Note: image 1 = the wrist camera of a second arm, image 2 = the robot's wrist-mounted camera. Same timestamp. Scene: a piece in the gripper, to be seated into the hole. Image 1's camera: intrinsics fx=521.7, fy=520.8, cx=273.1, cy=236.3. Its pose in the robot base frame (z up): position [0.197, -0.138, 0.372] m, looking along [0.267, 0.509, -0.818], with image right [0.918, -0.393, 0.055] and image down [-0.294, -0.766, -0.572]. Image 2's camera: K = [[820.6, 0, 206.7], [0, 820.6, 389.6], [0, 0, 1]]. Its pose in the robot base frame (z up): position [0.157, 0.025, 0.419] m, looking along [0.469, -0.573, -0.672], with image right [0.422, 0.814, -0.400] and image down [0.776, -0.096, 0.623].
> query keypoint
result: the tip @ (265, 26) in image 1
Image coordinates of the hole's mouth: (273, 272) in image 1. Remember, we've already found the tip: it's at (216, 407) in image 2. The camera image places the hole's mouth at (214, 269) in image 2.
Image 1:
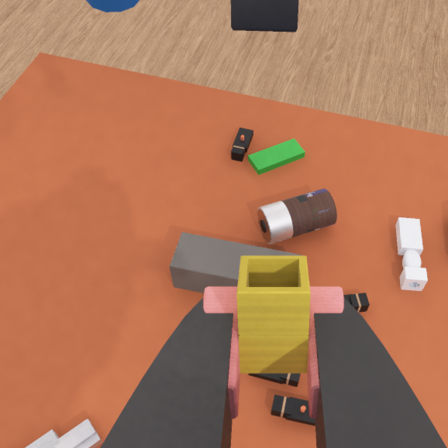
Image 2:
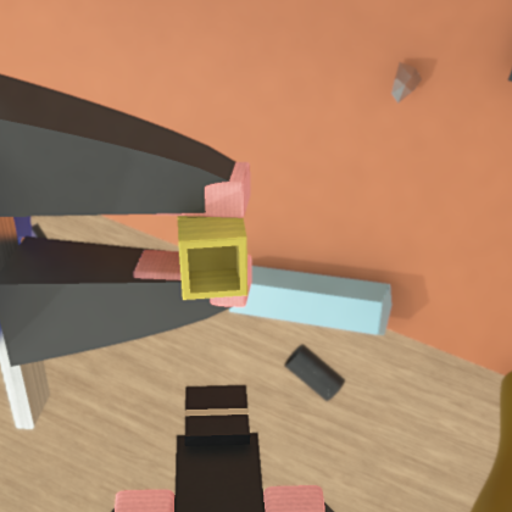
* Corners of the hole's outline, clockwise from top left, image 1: (248, 258), (298, 258), (301, 287), (245, 287)
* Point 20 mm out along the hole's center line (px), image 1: (273, 192)
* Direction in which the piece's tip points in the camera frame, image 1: [-0.02, 0.86, 0.51]
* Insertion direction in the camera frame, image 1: [0.00, 0.88, 0.48]
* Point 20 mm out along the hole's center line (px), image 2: (219, 315)
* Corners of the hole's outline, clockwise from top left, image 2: (187, 248), (239, 245), (240, 290), (190, 293)
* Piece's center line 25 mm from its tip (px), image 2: (219, 507)
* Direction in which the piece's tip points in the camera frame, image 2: [-0.01, -0.64, 0.77]
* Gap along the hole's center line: 53.2 mm
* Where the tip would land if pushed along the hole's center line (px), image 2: (203, 265)
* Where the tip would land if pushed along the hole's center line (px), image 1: (267, 278)
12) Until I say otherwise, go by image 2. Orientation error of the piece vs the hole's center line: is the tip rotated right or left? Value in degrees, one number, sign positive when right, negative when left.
2
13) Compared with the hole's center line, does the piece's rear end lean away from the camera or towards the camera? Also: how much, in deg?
Away, 1°
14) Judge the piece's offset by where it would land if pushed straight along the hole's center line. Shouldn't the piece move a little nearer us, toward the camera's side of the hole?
No
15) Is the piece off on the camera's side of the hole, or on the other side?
the camera's side
